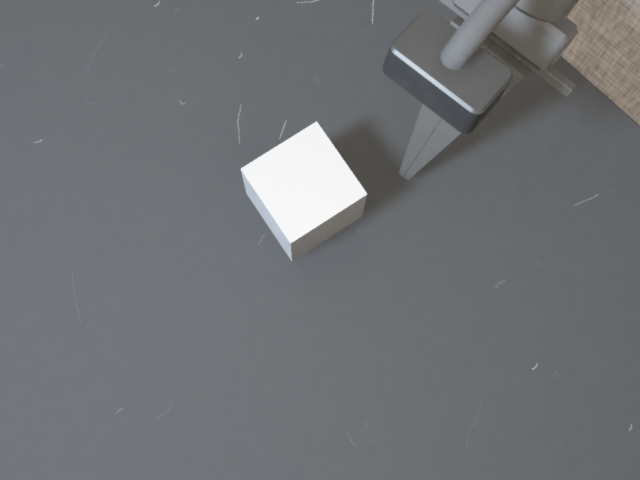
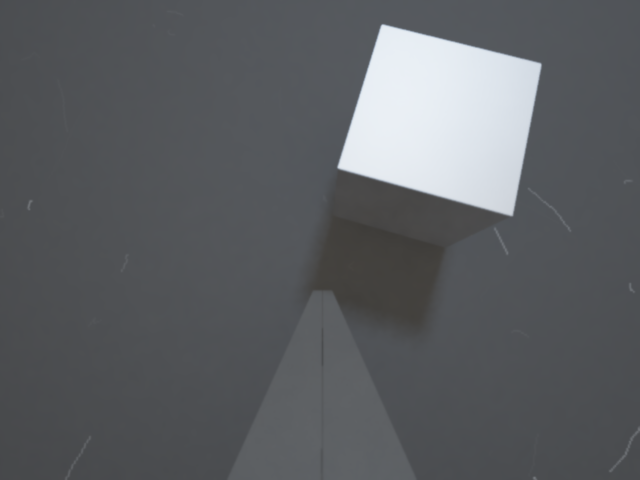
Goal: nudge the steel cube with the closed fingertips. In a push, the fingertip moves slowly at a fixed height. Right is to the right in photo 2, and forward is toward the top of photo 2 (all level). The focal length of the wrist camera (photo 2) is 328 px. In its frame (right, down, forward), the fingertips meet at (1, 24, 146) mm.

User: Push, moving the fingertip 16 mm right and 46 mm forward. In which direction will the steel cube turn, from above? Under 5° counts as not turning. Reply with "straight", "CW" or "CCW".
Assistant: CW
